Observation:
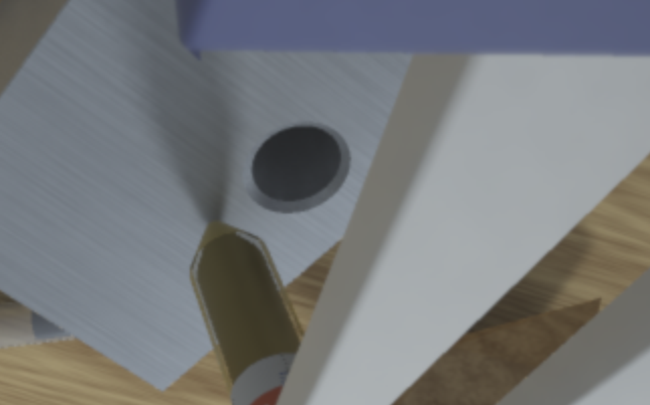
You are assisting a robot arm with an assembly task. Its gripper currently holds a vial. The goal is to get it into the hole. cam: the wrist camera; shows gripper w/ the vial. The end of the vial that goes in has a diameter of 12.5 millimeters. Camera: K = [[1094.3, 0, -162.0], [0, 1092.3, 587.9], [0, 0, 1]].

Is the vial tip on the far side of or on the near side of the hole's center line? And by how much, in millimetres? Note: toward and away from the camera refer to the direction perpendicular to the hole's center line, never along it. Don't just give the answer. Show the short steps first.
Leading end at x=214, y=228, hole at x=295, y=169
Gap along the axis ≈ 0.9 mm
Pushed straight in, it lands at x=214, y=225
Its miss has a component of 48.9 px to the far side
Scale that way ≈ 5.42 px/mm
Offset = 48.9 / 5.42 = 9.0 mm
Final answer: Far side, 9.0 mm

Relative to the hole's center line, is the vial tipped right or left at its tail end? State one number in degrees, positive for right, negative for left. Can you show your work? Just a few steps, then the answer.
Leading end at x=214, y=228
30 mm back along its center line: x=256, y=337
If it were straight, that would be at x=207, y=342
The difference has a component of 48.3 px right
At about 7.0 px/mm, that's 48.3 / 7.0 = 6.9 mm
Its tail end leans asin(6.9 / 30) = 13° that way, so its leading end points left
Final answer: 13
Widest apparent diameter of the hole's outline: 92 px
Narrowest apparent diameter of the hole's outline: 73 px
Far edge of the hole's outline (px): x=293, y=205
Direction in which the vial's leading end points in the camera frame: [0.01, -0.76, 0.65]
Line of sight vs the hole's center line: 31°
